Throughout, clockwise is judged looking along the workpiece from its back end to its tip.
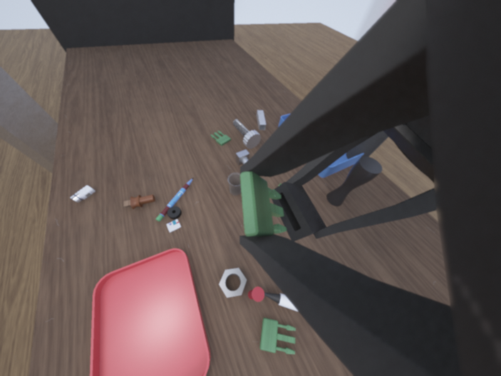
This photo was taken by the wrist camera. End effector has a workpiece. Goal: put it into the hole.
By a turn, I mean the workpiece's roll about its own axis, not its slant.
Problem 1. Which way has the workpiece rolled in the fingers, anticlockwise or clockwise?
anticlockwise
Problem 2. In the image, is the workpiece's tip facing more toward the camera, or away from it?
away
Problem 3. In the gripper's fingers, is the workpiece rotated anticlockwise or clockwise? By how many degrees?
anticlockwise, 12°
